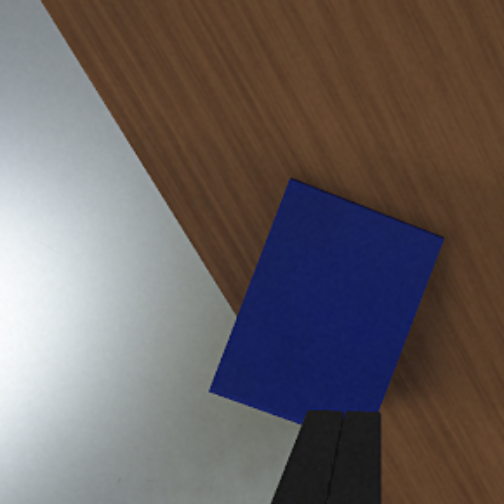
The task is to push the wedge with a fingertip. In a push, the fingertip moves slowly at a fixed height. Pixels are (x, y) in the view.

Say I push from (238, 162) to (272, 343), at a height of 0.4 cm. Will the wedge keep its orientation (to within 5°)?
No
